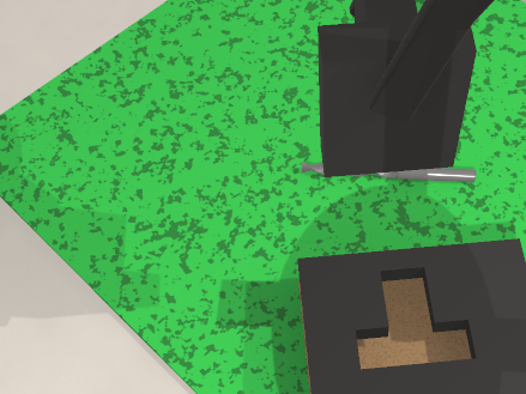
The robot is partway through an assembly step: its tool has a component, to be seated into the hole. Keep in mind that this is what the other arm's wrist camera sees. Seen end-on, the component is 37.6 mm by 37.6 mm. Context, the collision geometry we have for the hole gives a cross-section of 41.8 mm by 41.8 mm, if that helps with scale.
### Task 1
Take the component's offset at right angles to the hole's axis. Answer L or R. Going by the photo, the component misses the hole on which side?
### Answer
L

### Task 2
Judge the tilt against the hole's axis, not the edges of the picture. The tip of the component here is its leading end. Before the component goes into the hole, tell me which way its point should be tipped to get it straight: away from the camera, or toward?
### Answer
Toward

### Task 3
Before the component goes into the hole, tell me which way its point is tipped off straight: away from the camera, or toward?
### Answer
Away

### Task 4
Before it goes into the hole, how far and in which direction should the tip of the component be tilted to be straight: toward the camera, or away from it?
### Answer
2° toward the camera

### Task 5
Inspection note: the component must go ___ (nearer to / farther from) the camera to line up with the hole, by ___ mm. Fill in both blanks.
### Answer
Nearer to, 20 mm

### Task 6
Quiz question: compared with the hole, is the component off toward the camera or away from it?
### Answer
Away from it
